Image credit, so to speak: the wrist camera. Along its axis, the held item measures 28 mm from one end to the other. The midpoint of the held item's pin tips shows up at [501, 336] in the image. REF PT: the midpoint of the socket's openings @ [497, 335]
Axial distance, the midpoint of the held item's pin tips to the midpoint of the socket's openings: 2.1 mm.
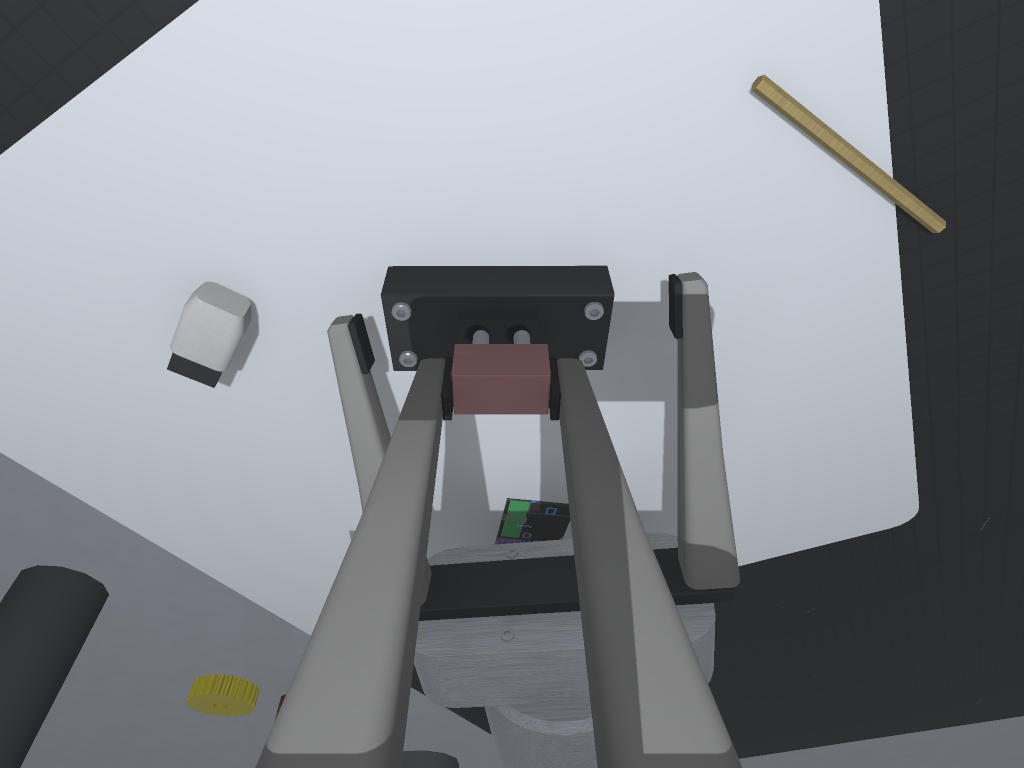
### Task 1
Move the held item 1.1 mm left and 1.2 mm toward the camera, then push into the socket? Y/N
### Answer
No. That move goes the wrong way. Swing the held item's tail end 4.8 degrees away from the camera, pivoting on its tip. Shift the held item 1.1 mm left and 1.2 mm away from the camera. Then slide it straight in.

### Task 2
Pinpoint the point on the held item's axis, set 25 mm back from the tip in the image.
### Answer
[501, 388]

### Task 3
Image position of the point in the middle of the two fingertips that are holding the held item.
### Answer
[501, 369]

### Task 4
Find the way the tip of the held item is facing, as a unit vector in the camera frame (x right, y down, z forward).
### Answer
[0.00, -0.62, 0.79]

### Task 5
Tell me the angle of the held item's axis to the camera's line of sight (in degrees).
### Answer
32.8 degrees

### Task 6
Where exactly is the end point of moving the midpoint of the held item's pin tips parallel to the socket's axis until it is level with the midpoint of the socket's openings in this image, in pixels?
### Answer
[501, 332]

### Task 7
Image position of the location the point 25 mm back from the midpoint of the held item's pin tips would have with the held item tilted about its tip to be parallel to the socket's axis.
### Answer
[501, 394]
